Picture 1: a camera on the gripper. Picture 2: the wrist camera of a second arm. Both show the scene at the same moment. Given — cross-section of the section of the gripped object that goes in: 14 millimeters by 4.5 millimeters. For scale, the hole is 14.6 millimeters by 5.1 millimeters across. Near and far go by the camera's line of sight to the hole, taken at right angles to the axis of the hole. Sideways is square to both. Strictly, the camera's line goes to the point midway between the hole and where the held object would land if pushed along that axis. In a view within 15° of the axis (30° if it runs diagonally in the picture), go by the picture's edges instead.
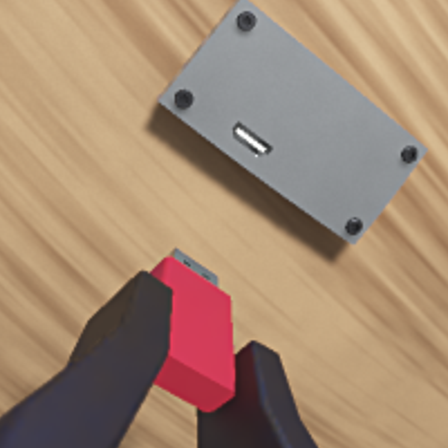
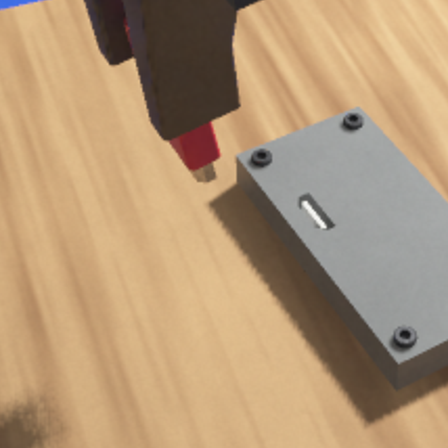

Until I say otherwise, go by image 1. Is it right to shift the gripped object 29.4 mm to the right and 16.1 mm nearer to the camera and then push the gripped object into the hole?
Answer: No. Tilt the gripped object's back end 8° to the right and 4° nearer to the camera, pivoting on its tip. Then make that move, and push it straight in.
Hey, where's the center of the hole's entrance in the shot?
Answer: (251, 141)
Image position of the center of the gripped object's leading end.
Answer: (191, 267)
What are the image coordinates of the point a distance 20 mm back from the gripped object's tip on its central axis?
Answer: (188, 312)
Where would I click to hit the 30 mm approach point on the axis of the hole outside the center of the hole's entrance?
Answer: (272, 165)
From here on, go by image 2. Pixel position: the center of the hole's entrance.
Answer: (314, 212)
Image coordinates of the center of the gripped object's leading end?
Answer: (196, 165)
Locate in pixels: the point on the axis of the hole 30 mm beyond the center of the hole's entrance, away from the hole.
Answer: (314, 131)
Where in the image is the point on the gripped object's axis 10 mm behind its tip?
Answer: (187, 138)
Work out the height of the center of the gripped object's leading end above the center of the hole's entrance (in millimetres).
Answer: 34.3
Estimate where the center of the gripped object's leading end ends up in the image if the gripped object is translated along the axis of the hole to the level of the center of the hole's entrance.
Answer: (203, 259)
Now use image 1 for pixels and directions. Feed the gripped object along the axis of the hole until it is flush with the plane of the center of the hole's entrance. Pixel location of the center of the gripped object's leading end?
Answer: (183, 220)
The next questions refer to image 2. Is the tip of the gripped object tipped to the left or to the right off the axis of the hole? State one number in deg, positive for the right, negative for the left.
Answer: +8
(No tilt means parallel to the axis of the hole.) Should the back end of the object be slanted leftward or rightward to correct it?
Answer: It should be slanted rightward.
